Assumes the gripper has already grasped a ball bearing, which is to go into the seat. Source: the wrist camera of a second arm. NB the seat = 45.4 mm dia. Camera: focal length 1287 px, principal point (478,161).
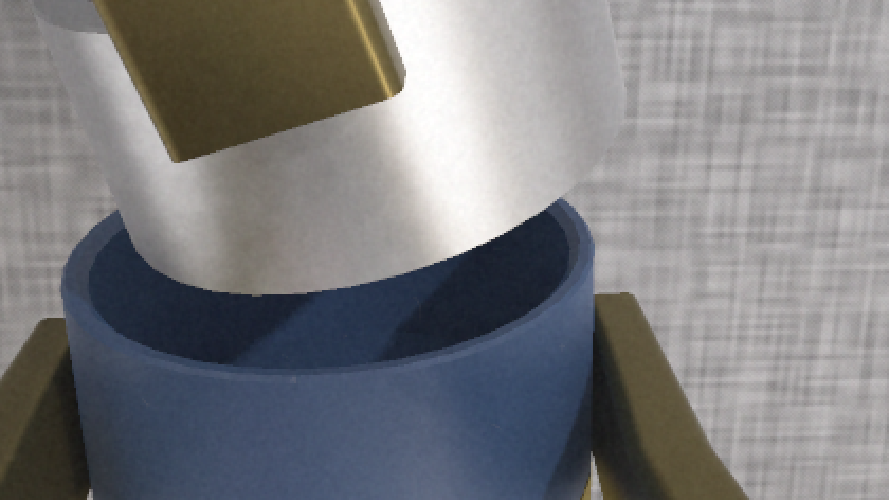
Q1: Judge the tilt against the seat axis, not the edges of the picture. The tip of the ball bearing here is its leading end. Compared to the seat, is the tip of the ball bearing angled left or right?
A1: Right.
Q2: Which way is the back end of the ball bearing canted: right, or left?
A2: It's canted left.
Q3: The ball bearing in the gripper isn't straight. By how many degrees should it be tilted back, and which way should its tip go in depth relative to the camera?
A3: 6°, tip toward the camera
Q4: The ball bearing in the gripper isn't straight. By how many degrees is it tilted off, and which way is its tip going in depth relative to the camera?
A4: 6°, tip away from the camera
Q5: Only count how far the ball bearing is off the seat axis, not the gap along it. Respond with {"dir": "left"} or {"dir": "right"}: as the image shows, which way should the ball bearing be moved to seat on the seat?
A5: {"dir": "left"}
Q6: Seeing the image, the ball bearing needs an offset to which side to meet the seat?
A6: The left
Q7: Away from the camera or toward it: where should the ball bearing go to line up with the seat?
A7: Away from it
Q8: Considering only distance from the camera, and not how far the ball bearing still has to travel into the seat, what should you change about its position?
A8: Move it farther from the camera
